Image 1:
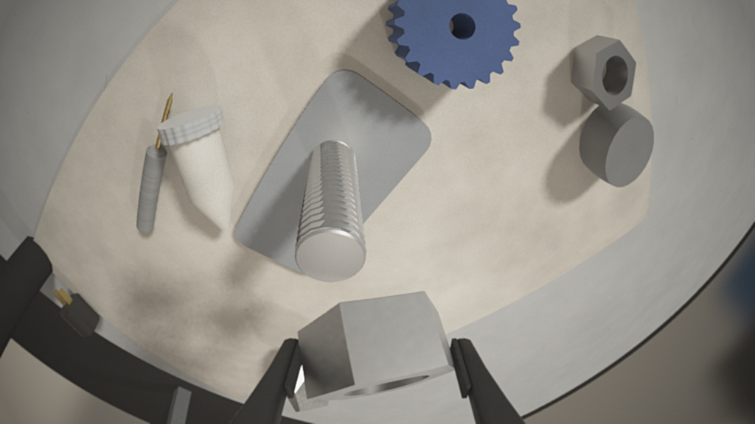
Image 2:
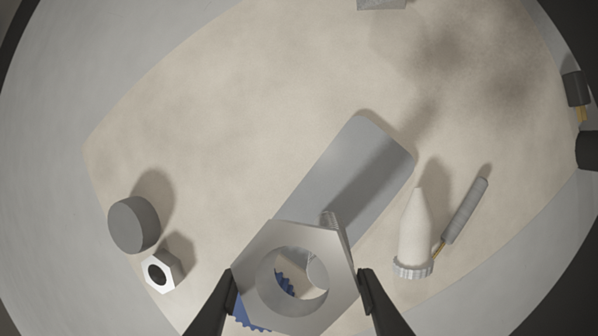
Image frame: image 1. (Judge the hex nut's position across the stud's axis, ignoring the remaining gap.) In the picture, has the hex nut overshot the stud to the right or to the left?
It has overshot to the right.

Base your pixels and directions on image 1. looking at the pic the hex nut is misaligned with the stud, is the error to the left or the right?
to the right

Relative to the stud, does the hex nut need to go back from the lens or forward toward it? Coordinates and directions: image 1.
Forward toward the lens, 8 mm.

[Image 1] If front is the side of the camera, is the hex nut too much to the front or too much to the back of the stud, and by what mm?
Too much to the back, 8 mm.

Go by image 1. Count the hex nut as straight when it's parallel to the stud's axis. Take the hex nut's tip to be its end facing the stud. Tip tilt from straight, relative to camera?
17° toward the camera.

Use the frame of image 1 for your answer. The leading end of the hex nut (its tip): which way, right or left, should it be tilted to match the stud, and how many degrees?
Right, 7°

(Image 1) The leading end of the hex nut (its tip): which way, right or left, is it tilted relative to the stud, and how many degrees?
Left, 7°

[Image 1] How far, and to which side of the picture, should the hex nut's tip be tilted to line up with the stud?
7° to the right
